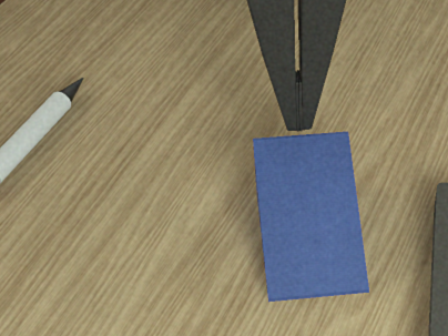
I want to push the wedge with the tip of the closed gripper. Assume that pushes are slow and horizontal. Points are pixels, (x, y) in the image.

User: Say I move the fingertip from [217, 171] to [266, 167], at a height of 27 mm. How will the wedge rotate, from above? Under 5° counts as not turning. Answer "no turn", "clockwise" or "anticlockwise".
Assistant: clockwise
